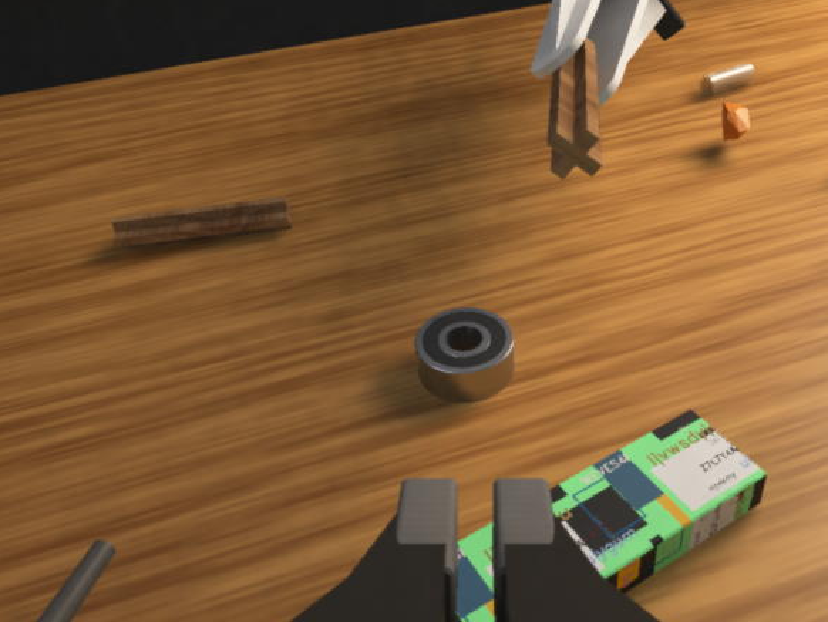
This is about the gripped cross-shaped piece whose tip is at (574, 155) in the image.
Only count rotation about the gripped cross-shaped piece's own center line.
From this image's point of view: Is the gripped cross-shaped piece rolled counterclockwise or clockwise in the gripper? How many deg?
counterclockwise, 12 degrees

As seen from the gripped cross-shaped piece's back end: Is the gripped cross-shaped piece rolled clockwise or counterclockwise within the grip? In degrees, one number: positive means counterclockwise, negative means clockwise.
-12

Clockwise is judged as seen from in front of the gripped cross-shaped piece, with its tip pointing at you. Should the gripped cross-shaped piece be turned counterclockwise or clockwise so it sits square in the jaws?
clockwise

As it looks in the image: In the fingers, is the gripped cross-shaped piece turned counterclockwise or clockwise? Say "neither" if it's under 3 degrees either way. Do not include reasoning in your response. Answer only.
counterclockwise
